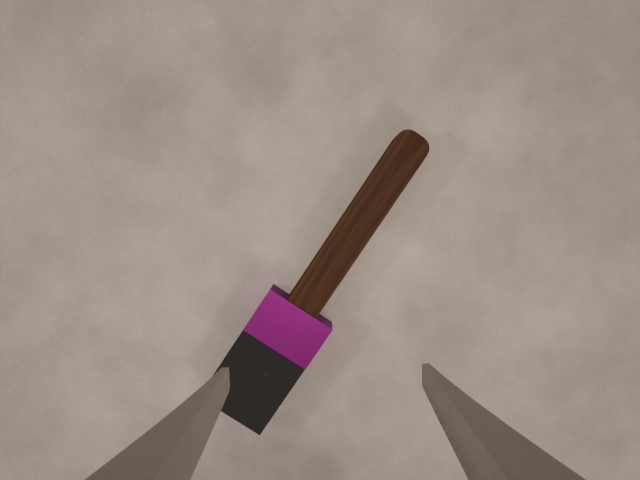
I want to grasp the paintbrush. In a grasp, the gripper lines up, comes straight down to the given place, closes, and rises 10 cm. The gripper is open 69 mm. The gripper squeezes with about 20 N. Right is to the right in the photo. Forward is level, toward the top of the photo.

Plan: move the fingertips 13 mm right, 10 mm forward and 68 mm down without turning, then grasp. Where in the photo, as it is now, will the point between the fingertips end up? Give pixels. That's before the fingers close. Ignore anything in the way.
(347, 298)

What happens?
A finger hits the paintbrush on the way in.
